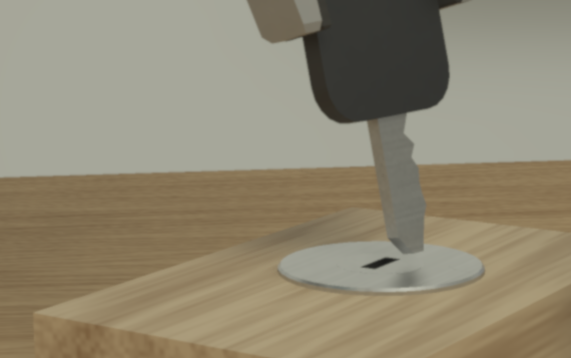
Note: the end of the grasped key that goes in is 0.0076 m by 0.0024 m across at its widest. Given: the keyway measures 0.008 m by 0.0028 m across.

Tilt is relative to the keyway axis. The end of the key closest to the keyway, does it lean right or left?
It leans right.

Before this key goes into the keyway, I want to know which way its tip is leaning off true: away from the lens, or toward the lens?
Toward the lens

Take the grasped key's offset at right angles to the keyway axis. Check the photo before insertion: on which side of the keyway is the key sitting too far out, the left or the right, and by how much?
The right, 5.1 mm
